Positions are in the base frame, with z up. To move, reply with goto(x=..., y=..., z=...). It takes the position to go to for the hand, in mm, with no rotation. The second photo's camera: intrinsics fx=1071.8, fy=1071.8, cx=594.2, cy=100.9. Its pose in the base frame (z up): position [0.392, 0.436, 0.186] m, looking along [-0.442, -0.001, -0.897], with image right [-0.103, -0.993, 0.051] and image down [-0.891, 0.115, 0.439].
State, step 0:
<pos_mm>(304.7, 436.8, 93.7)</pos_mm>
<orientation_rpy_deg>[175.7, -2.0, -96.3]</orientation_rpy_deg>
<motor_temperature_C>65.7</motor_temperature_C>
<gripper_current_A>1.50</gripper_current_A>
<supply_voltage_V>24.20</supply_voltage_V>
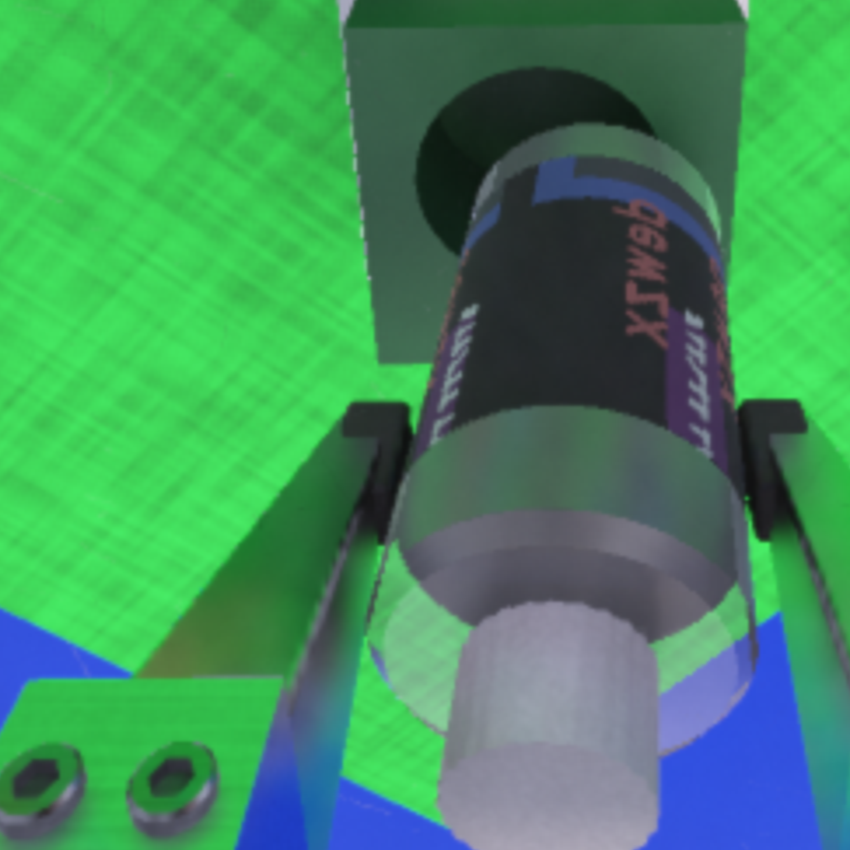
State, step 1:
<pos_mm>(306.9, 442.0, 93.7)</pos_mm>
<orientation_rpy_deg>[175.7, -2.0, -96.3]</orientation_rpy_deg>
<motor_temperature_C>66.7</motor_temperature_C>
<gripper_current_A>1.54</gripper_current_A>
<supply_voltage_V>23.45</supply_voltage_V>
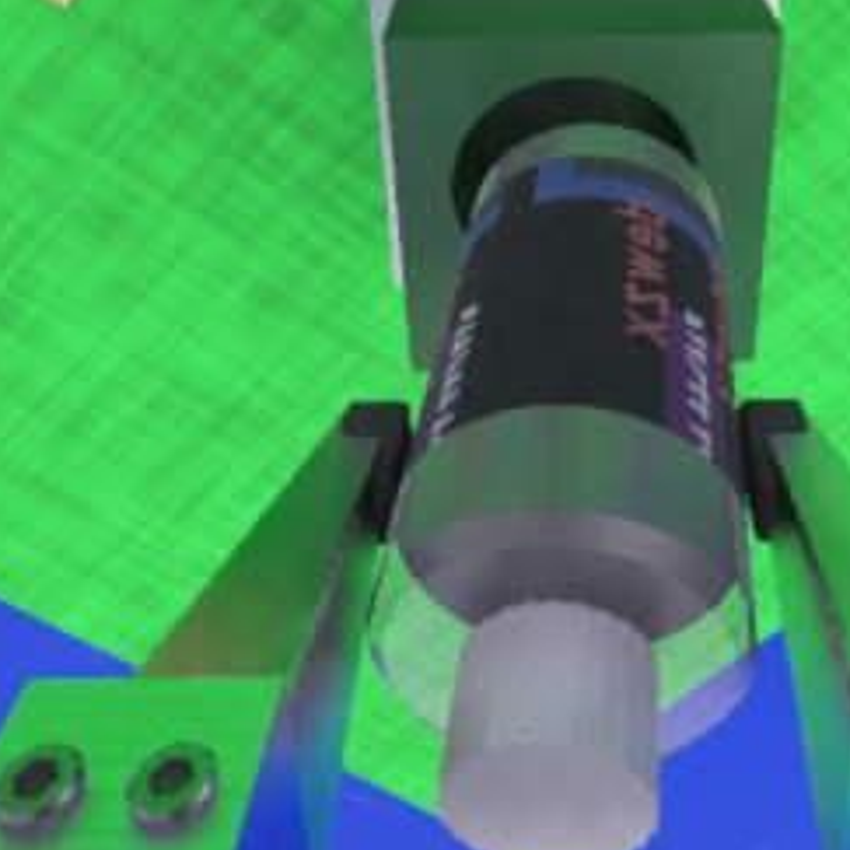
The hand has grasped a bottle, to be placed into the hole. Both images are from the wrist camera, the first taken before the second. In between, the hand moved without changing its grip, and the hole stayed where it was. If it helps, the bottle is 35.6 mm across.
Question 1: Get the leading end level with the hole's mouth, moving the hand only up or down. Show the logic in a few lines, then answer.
Now at (306.9, 442.0, 93.7)
Move by (0.0, 0.0, -10.8)
x: 306.9 + 0.0 = 306.9
y: 442.0 + 0.0 = 442.0
z: 93.7 - 10.8 = 82.9
Answer: goto(x=306.9, y=442.0, z=82.9)

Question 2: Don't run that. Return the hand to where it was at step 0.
goto(x=304.7, y=436.8, z=93.7)
